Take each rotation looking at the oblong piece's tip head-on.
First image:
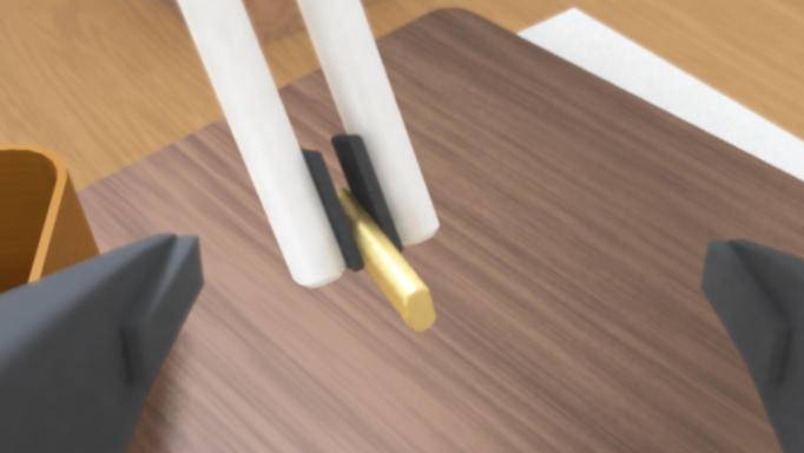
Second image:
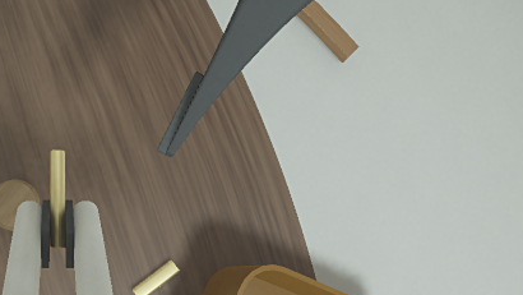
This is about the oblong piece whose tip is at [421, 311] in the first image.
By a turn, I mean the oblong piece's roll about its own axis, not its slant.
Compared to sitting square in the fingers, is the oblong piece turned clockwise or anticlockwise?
anticlockwise

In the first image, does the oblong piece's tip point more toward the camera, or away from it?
toward
